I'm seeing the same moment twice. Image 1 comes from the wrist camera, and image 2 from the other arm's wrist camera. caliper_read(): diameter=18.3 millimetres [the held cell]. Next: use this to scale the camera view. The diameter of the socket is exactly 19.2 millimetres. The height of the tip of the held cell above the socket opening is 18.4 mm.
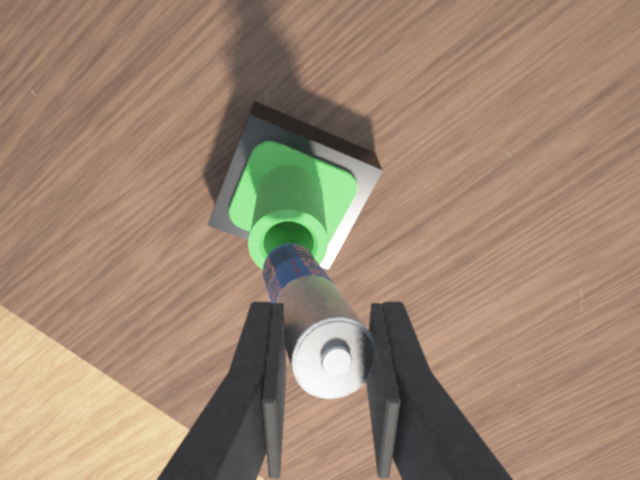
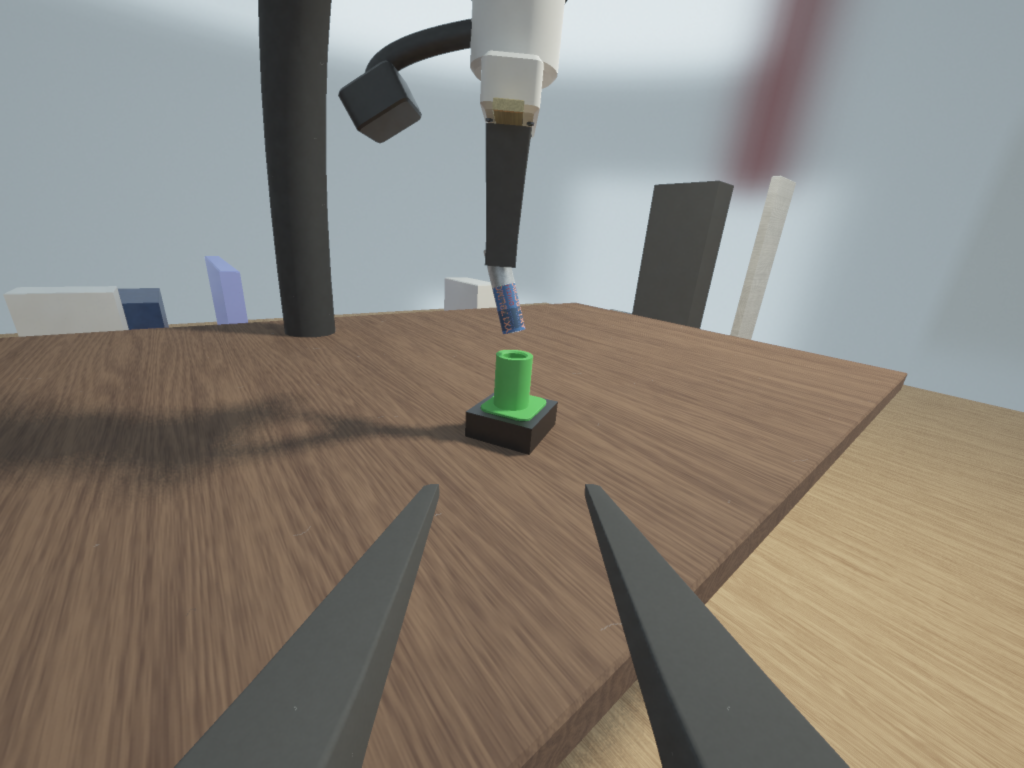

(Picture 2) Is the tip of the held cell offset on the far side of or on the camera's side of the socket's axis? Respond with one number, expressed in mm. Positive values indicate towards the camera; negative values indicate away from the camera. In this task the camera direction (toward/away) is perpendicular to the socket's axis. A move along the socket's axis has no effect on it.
-0.6

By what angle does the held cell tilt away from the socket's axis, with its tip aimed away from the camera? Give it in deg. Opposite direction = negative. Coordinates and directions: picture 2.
-9.7

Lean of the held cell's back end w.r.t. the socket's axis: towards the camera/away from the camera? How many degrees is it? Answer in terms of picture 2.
Away, 9.7°

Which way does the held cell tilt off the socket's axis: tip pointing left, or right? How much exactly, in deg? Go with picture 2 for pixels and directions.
Right, 17.2°

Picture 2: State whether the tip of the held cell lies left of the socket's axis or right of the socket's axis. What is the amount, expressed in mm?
Left, 1.7 mm

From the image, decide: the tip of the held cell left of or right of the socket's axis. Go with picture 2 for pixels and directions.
Left
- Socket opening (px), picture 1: [288, 245]
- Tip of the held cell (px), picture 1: [289, 269]
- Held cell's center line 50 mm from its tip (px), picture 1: [320, 329]
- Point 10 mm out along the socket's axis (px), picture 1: [288, 259]
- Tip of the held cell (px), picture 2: [514, 331]
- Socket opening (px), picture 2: [514, 354]
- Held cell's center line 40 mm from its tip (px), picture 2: [502, 281]
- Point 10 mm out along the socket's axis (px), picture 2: [515, 342]
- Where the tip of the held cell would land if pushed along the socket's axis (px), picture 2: [512, 354]
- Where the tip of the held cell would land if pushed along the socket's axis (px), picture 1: [290, 241]

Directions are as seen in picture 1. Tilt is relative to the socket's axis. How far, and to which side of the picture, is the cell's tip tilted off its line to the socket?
8.8° to the left

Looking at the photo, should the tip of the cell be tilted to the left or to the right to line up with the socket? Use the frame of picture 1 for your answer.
To the right.
